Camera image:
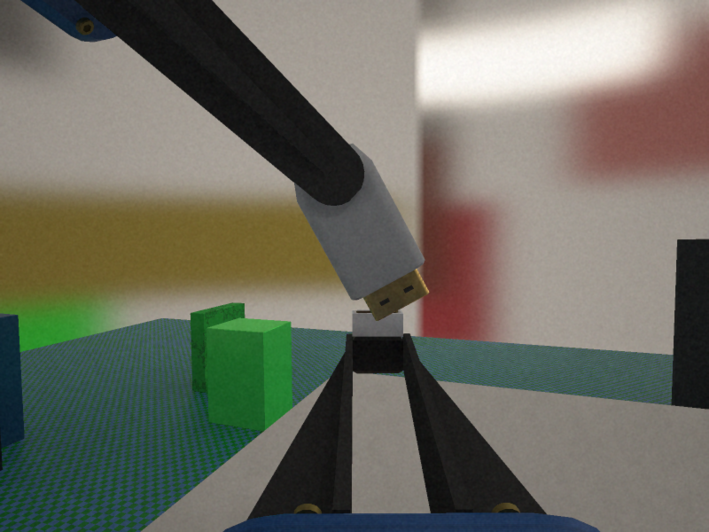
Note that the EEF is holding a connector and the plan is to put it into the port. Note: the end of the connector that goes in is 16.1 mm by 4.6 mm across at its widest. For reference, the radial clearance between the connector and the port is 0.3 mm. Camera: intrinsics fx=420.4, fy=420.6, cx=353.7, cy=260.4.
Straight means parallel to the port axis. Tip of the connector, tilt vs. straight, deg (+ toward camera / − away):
-3.9°

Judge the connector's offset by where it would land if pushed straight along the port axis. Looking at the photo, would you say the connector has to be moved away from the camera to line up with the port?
Yes

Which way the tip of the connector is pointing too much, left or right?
It points too much to the right.

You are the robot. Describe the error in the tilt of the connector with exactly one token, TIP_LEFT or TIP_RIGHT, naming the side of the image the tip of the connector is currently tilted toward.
TIP_RIGHT

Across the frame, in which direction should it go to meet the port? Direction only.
left

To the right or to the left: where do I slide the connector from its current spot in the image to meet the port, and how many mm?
To the left, 8.0 mm

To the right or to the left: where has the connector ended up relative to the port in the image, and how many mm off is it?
To the right, 8.0 mm
